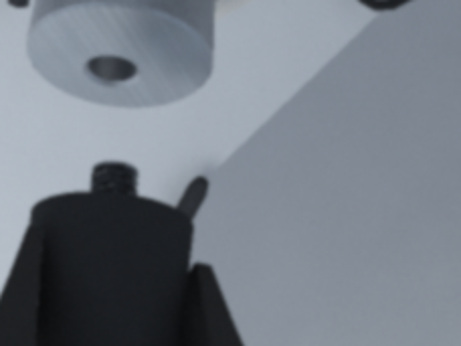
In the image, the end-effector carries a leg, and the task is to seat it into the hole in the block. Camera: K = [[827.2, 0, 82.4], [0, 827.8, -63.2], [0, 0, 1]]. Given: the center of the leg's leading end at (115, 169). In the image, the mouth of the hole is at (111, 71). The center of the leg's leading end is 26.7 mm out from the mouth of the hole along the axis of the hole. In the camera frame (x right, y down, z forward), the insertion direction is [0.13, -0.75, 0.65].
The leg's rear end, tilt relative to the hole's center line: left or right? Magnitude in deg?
Right, 2°
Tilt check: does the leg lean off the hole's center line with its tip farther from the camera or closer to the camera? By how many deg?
Closer, 3°
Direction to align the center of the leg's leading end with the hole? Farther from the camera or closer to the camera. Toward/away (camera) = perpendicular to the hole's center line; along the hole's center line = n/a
Farther
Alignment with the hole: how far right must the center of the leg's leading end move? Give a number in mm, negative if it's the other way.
-3
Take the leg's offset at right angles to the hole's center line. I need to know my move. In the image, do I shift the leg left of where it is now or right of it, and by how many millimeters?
Left of it, 3 mm
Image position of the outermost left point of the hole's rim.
(87, 68)
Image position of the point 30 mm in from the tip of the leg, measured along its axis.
(103, 328)
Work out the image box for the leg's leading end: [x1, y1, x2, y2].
[91, 160, 138, 179]
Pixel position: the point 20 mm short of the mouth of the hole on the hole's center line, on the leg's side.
(102, 151)
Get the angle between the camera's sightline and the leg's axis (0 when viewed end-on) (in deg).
67°
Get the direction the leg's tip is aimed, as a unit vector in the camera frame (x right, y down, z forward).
[0.09, -0.78, 0.62]
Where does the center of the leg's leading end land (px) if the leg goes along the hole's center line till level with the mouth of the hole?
(127, 58)
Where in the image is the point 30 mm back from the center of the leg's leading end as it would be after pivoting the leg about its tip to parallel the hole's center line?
(98, 325)
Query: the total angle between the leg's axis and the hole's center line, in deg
3°
